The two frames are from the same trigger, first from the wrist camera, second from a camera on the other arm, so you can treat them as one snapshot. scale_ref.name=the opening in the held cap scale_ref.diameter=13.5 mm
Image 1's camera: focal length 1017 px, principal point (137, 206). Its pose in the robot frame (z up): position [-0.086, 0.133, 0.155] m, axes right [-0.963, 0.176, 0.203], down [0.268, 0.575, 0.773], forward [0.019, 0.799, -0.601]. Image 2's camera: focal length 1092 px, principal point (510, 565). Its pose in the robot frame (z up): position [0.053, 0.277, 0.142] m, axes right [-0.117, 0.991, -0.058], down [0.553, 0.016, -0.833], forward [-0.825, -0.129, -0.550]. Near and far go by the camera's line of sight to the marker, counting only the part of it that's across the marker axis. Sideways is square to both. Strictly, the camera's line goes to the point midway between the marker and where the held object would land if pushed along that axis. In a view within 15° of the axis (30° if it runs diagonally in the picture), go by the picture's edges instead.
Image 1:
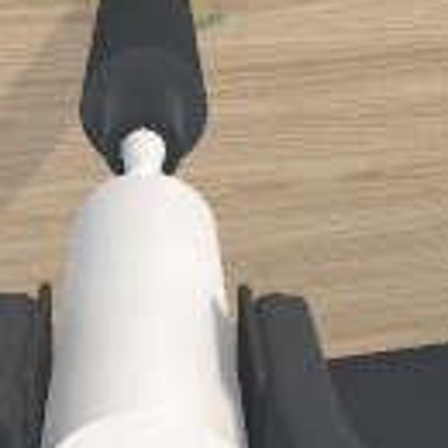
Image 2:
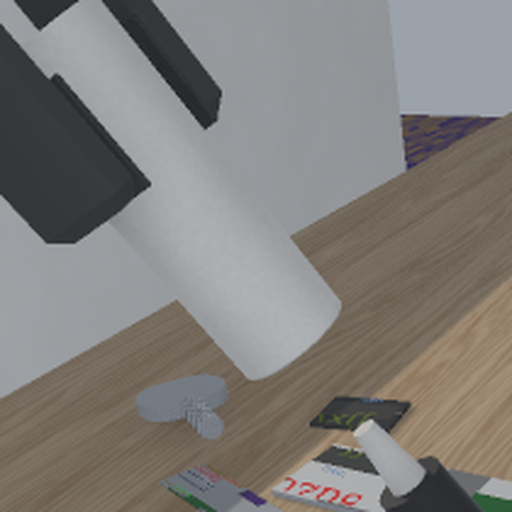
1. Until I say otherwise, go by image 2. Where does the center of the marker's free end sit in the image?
(363, 428)

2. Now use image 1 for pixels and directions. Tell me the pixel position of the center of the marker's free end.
(143, 180)

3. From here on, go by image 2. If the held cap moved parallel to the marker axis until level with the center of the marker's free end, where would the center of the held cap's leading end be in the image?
(366, 425)

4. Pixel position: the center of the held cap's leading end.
(295, 340)

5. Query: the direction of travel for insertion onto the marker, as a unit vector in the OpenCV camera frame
[0.55, 0.67, 0.49]

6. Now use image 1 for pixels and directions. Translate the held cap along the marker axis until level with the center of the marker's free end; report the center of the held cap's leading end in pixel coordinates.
(145, 184)

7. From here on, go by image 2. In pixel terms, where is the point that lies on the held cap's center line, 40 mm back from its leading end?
(74, 79)

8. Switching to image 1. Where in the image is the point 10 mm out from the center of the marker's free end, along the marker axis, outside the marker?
(142, 212)

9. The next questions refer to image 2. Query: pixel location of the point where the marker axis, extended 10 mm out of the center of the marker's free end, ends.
(318, 375)

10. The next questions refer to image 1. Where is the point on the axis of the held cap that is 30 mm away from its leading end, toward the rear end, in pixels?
(144, 386)

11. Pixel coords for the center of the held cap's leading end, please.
(144, 237)
